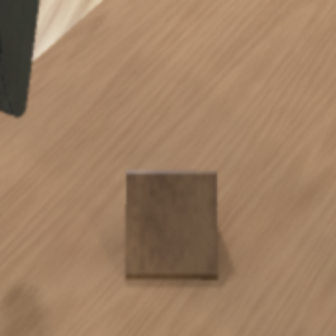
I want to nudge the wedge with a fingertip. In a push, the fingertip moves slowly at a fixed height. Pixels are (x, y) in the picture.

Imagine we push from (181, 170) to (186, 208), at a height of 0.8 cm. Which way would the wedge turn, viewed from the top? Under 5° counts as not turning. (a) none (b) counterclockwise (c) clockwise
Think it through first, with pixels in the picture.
In the picture, it goes mostly down.
The center of mass is at (171, 223).
The push's line passes right of the center of mass.
Pushing down, right of the center of mass, turns it clockwise.
Answer: c
